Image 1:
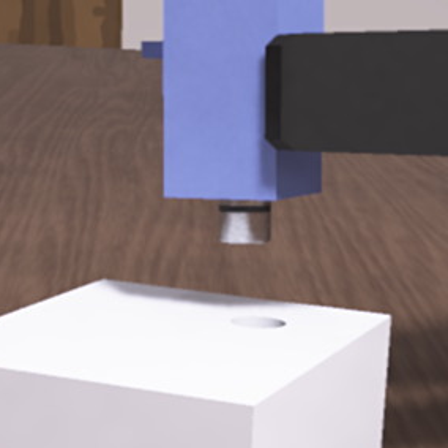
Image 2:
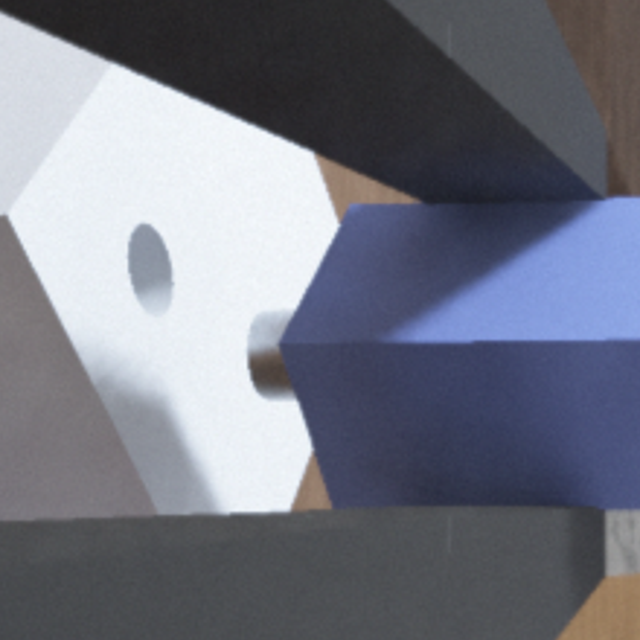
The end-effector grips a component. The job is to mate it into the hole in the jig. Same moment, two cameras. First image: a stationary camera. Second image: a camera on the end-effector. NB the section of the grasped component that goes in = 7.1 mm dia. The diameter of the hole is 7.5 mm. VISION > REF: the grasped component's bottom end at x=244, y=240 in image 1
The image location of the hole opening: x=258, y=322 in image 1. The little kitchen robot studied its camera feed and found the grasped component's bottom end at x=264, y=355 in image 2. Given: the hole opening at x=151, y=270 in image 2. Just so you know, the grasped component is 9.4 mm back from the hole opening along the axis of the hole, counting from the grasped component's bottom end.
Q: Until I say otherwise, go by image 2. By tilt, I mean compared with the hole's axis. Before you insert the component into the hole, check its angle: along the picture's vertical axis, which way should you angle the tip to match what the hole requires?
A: Down
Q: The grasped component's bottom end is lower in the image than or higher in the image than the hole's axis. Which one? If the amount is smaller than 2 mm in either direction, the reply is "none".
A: lower
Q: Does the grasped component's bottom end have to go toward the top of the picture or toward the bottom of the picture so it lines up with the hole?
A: up
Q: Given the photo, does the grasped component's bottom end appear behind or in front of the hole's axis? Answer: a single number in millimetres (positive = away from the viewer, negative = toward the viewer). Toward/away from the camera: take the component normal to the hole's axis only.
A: -2.6
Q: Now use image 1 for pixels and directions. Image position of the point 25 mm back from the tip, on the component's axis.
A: x=245, y=48
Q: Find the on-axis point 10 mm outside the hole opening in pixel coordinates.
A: x=262, y=246
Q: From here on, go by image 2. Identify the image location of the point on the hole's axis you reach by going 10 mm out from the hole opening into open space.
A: x=272, y=257
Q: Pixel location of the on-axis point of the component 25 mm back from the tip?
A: x=583, y=352
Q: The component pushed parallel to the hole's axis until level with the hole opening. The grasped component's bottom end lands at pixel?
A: x=150, y=367
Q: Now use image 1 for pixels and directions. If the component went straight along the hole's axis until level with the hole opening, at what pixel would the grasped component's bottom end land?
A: x=241, y=309
